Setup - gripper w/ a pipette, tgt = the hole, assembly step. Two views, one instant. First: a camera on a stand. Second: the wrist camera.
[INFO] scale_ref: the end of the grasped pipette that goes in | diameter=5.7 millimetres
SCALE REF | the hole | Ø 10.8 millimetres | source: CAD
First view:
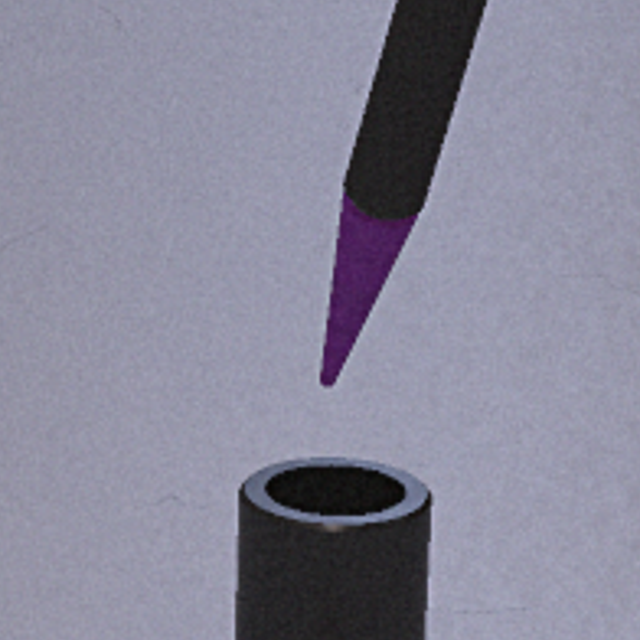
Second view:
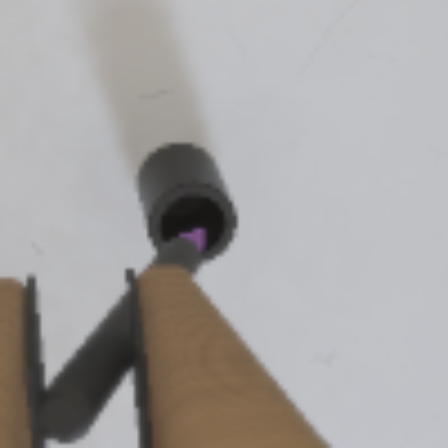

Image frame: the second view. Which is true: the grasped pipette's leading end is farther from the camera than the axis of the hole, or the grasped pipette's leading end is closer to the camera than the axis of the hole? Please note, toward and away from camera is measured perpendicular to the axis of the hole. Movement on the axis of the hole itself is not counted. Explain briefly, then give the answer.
The second view: tip at (200, 232), hole at (192, 225)
The first view: tip at (327, 382), hole at (335, 490)
Let g be the gap along the axis, d the offset away from the second view's camera, and s the offset to the right in the second view
s ≈ 0.8 mm
In the second view it looks 1.4 mm out along the axis: 0.42 g + 0.91 d = 1.4
In the first view it looks 8.0 mm out along the axis: 0.93 g + 0.36 d + 0.02 s = 8.0
Solving: g = 9.7 mm, d = -3.0 mm
Answer: closer

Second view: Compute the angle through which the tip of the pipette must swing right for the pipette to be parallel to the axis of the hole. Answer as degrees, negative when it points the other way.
-13

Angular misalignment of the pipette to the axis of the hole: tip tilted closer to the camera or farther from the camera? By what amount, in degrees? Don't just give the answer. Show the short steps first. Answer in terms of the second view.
Tip at (200, 232)
50 mm back along its center line: (136, 317)
If it were straight, that would be at (253, 394)
The difference has a component of 96.2 px closer to the camera
At about 6.99 px/mm, that's 96.2 / 6.99 = 13.8 mm
Its rear end leans asin(13.8 / 50) = 16° that way, so its tip points farther from the camera
Answer: 16° farther
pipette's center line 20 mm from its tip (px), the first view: (392, 166)
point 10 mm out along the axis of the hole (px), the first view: (340, 365)
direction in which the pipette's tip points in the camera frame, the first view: [-0.23, 0.75, 0.62]
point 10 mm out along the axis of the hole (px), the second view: (201, 251)
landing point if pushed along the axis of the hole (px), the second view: (192, 207)
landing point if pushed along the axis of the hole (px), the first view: (322, 503)
